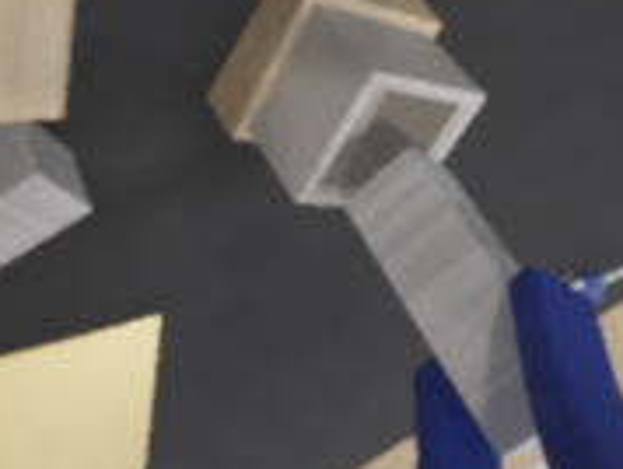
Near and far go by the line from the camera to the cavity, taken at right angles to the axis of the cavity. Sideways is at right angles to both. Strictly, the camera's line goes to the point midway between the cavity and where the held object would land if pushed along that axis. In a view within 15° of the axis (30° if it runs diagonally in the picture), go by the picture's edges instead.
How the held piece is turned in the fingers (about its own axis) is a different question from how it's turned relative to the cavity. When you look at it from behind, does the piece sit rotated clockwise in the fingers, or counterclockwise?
clockwise

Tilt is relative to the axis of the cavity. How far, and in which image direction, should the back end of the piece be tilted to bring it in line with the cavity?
3° to the right

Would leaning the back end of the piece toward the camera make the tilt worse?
No

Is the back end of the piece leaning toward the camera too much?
No

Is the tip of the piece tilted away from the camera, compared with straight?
No

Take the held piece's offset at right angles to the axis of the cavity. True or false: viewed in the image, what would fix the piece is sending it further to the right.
True

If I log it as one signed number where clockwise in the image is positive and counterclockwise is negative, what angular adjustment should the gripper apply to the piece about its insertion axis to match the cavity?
-19°

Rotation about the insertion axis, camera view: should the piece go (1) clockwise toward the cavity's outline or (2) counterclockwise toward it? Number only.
2
